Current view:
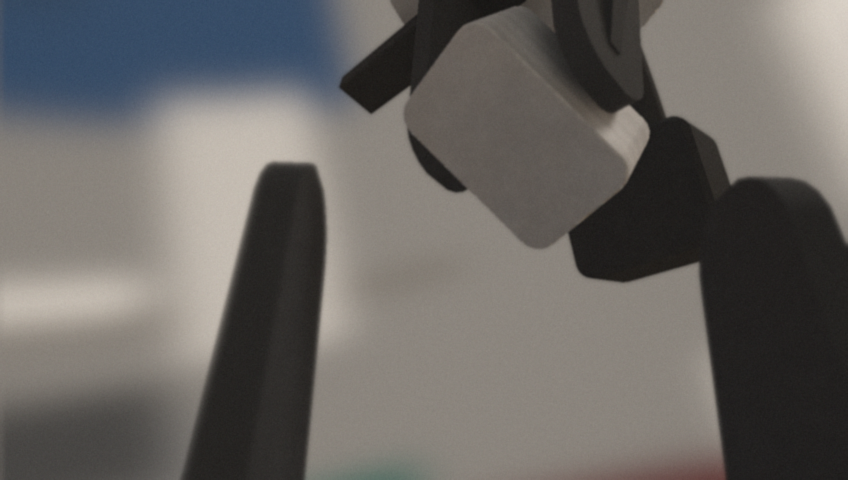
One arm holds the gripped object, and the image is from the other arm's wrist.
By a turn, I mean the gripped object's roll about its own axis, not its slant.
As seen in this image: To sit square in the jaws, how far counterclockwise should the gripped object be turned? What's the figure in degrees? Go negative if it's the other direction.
-16
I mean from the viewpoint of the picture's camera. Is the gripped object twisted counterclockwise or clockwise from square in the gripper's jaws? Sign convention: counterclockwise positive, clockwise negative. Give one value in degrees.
16
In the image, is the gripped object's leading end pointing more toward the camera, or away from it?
Toward
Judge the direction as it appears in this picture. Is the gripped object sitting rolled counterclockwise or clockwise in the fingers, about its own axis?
Counterclockwise
